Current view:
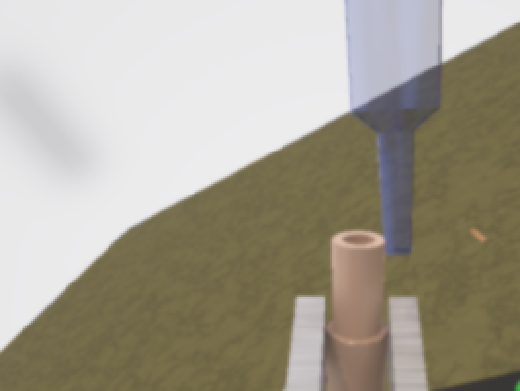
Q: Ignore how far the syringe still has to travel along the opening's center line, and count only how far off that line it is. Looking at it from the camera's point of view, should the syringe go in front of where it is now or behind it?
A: behind
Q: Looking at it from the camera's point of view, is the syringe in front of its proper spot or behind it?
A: front
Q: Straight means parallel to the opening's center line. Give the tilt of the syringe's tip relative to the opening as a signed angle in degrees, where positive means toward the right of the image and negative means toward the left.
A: +4°
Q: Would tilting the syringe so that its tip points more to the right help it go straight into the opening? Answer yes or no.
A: no
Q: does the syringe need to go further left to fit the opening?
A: yes
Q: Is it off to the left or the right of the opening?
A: right
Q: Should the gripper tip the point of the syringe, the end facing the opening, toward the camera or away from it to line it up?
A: Away from it
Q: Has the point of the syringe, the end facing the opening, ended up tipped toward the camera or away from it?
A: Toward the camera
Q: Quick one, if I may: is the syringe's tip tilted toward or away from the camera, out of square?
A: Toward
